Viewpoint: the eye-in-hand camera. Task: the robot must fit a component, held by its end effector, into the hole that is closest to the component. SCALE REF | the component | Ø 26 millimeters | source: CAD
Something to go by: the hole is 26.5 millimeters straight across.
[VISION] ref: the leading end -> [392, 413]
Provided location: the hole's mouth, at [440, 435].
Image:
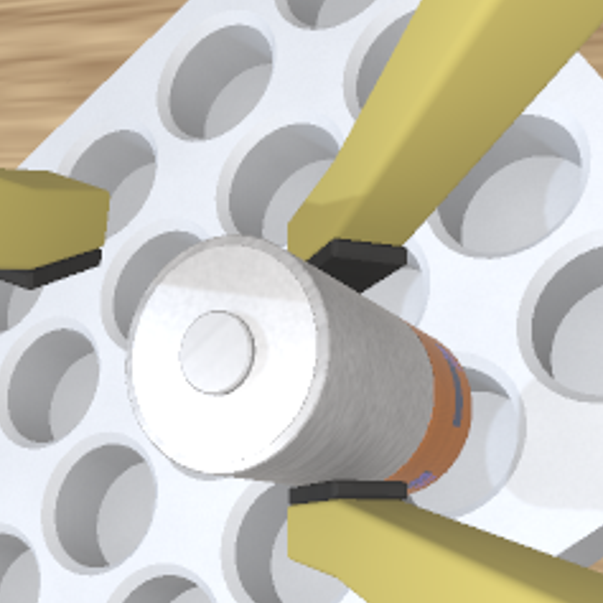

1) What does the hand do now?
Swing the component's rear end 11 deg up in the image, pivoting on its leading end. Move the component 0.8 mm right and 2.2 mm up in the image. Then guide it straight in.
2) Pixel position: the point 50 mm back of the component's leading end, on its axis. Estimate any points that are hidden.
[220, 354]
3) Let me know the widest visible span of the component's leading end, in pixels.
169 px
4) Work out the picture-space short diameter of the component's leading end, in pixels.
153 px
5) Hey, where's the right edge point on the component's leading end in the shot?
[472, 400]
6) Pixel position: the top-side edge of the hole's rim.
[438, 363]
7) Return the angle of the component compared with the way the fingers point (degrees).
47 deg
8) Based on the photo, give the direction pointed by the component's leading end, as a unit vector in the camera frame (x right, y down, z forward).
[0.43, 0.00, 0.90]
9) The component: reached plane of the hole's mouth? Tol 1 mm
no
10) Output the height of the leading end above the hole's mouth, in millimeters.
19.3 mm
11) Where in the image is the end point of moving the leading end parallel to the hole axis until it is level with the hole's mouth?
[436, 447]
